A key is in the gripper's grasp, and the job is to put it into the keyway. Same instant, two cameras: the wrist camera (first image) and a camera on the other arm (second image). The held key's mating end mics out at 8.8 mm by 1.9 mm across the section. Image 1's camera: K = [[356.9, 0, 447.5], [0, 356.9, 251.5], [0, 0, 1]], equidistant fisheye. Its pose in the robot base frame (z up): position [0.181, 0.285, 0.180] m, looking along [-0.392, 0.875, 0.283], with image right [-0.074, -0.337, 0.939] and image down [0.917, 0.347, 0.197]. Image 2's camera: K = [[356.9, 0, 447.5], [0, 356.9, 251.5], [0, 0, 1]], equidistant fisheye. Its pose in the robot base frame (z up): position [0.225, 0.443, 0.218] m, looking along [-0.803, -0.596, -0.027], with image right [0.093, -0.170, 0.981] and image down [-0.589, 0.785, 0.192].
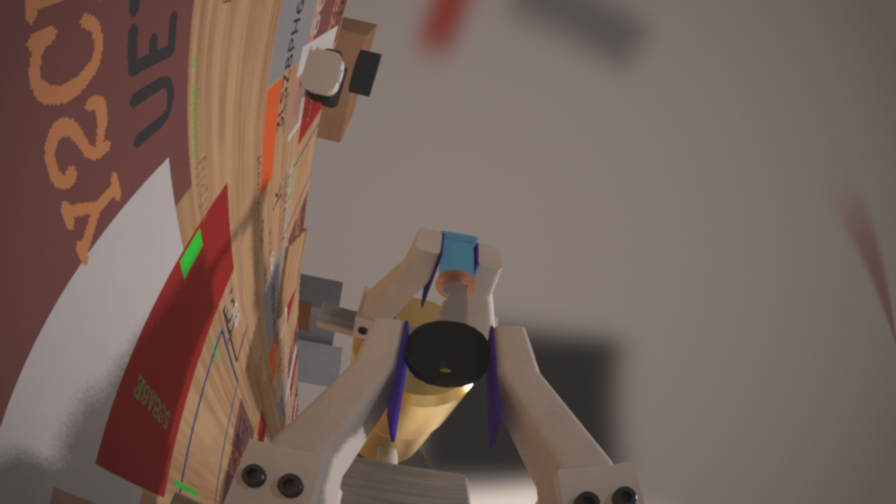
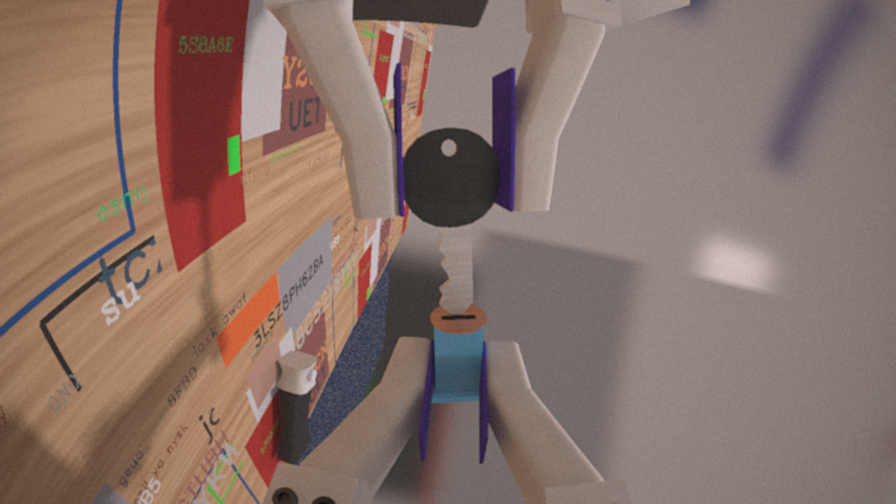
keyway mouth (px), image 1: (455, 285)
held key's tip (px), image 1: (455, 281)
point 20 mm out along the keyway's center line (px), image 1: (453, 326)
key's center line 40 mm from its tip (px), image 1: (446, 364)
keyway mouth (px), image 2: (458, 317)
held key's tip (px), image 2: (456, 312)
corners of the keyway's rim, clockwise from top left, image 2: (441, 315), (475, 314), (476, 319), (441, 320)
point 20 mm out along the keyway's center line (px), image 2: (460, 246)
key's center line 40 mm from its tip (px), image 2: (449, 157)
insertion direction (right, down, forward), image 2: [-0.01, 0.92, 0.40]
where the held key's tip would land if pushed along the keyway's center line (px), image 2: (456, 313)
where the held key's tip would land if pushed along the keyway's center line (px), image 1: (455, 281)
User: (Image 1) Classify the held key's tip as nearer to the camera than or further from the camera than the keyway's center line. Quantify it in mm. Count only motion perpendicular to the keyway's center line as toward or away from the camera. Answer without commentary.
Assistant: nearer, 2 mm
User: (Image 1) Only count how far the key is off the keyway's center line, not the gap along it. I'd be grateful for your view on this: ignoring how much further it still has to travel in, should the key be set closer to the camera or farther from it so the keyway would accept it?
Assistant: farther
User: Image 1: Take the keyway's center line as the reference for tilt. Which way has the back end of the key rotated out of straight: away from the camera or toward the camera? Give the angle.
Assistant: Toward the camera, 7°
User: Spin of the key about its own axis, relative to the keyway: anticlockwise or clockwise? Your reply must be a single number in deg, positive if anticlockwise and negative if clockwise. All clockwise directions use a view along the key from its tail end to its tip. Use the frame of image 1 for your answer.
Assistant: +6
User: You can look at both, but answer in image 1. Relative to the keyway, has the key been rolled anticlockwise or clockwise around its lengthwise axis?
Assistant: anticlockwise
